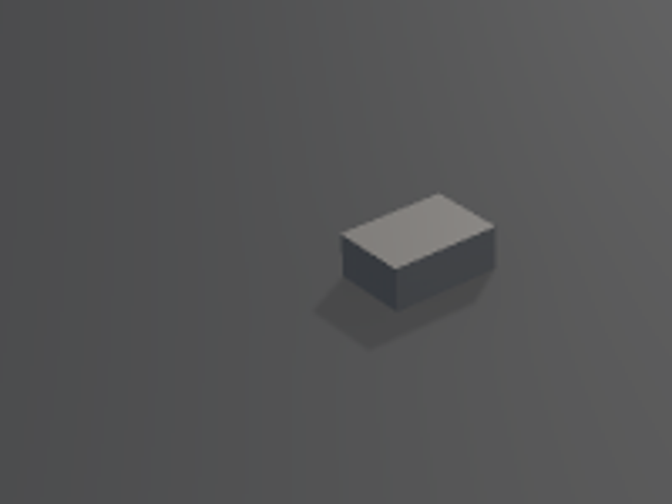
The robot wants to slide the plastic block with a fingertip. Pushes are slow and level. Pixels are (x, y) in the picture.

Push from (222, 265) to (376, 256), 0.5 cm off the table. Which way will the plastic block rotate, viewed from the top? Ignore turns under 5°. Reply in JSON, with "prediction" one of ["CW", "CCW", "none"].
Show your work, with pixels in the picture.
In the picture, it goes mostly right.
The center of mass is at (418, 251).
The push's line passes through the center of mass.
Pushing right, through the center of mass, slides it with almost no turn.
Answer: {"prediction": "none"}
